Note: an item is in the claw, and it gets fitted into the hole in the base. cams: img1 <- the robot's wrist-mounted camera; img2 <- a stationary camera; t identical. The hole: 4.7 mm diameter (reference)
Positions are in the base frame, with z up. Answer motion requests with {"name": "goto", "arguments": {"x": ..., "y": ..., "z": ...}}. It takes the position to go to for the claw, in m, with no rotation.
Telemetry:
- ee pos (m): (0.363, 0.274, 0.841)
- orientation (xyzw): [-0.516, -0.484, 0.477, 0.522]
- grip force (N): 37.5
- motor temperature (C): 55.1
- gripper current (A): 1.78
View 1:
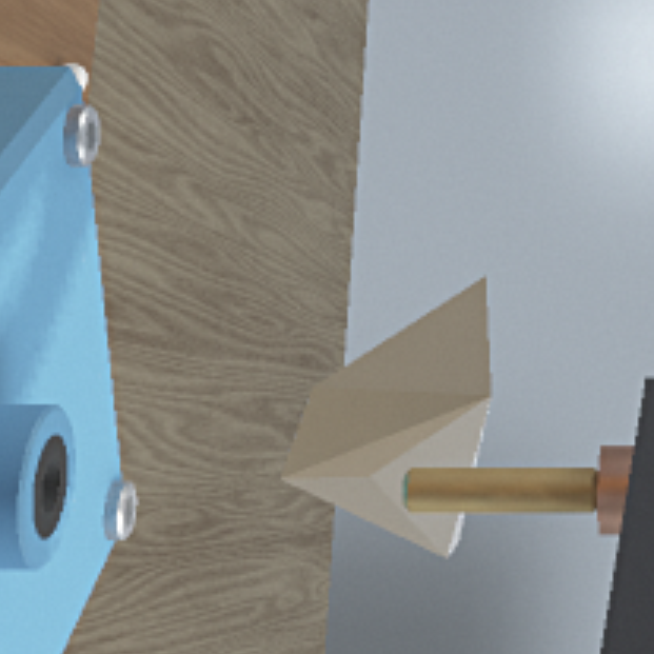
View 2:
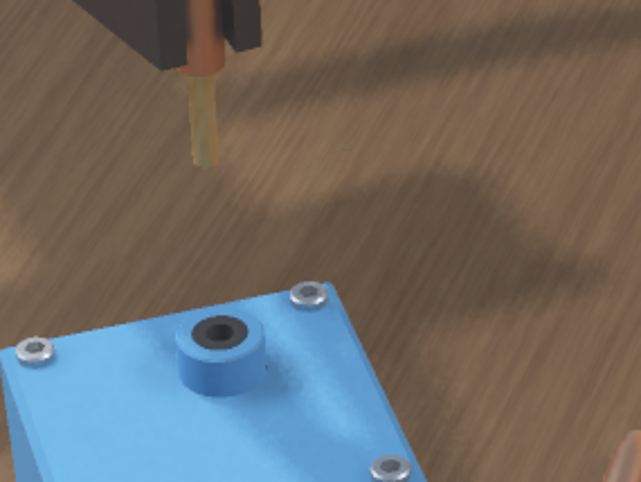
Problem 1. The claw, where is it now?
(0.363, 0.274, 0.841)
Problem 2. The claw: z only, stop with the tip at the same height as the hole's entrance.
{"name": "goto", "arguments": {"x": 0.363, "y": 0.274, "z": 0.808}}
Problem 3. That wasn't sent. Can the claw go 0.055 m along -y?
{"name": "goto", "arguments": {"x": 0.363, "y": 0.219, "z": 0.841}}
